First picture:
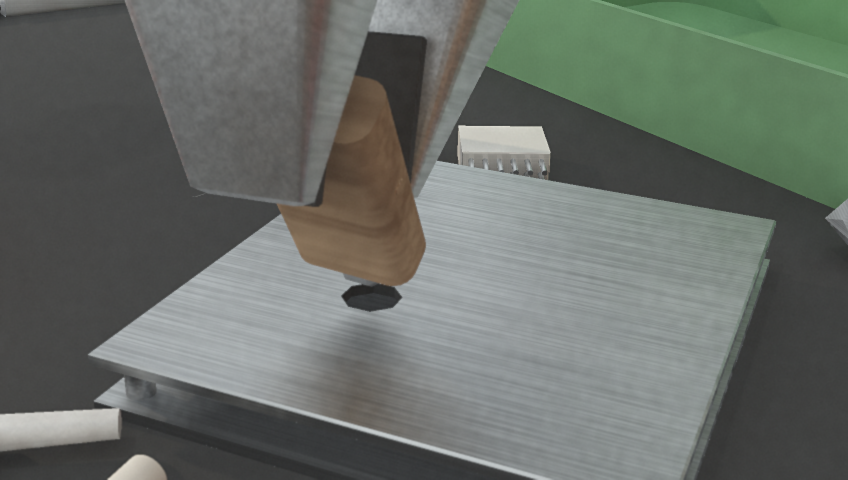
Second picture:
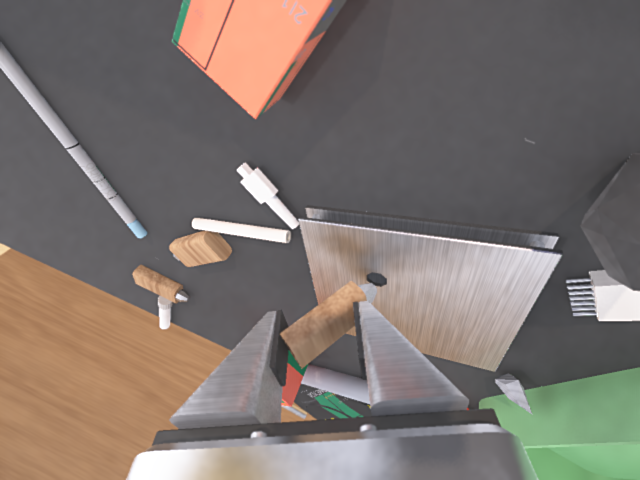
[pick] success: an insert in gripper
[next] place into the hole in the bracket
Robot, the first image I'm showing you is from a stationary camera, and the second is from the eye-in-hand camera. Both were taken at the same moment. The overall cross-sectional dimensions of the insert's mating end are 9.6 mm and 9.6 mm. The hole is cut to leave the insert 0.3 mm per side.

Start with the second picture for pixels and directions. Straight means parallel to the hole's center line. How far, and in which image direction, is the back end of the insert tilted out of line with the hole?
32° to the left
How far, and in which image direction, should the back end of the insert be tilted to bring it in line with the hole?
32° to the right
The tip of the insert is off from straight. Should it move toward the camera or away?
away
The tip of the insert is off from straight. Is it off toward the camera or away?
toward
